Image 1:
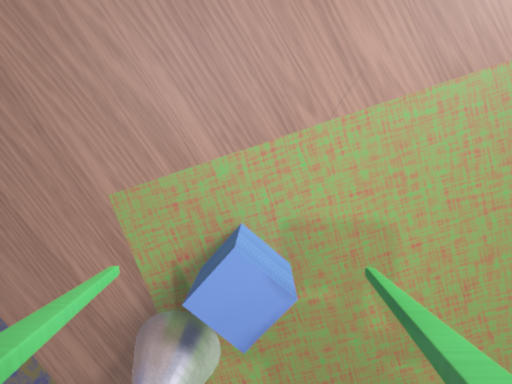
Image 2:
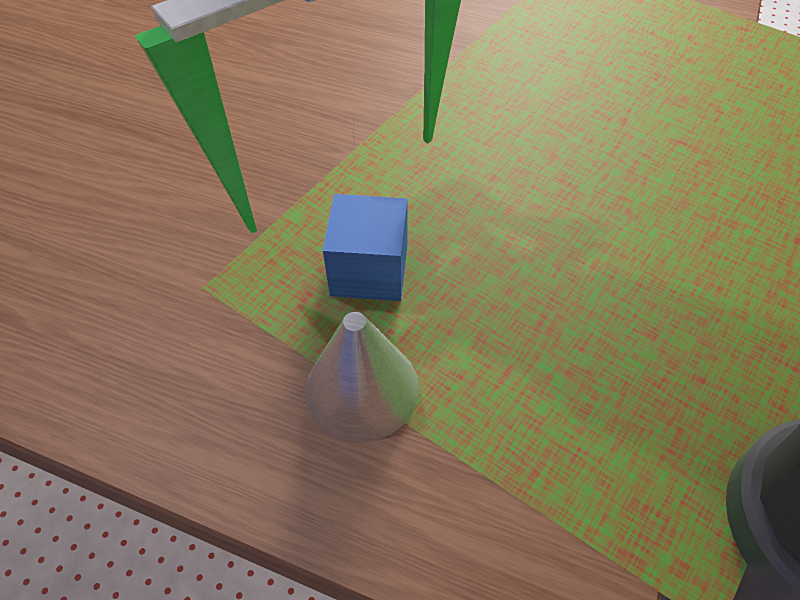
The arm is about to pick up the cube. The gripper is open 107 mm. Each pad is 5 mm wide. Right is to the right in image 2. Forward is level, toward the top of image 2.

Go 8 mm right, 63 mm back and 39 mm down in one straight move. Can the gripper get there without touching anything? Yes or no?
Yes
